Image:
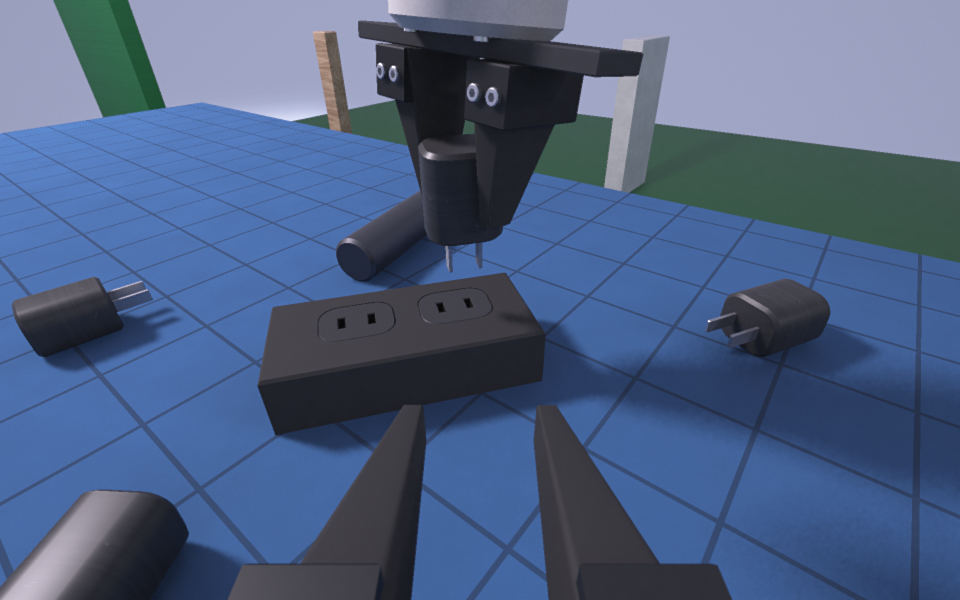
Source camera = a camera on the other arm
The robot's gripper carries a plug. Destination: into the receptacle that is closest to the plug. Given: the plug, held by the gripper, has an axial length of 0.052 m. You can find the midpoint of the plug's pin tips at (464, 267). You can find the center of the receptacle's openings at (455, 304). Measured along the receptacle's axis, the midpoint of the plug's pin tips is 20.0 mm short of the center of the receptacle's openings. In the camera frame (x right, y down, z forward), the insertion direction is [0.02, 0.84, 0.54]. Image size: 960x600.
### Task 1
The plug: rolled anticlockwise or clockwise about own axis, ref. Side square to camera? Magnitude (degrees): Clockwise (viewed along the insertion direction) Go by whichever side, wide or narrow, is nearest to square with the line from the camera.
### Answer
12° anticlockwise

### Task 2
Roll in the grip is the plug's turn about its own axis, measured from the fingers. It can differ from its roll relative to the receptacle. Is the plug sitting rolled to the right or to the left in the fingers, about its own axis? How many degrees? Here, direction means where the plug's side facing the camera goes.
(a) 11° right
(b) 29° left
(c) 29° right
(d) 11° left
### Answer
b

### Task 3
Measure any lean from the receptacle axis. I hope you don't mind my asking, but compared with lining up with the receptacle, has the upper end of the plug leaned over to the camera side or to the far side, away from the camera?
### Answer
Camera side

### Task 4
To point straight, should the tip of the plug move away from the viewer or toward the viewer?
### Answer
toward

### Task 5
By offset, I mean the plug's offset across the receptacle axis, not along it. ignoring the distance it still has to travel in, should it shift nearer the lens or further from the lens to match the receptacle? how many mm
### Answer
further from the lens, 1.8 mm

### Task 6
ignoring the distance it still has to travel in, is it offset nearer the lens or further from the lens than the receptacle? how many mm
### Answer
nearer the lens, 1.8 mm
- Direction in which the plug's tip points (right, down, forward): [0.01, 0.82, 0.57]
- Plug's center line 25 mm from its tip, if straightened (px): (462, 211)
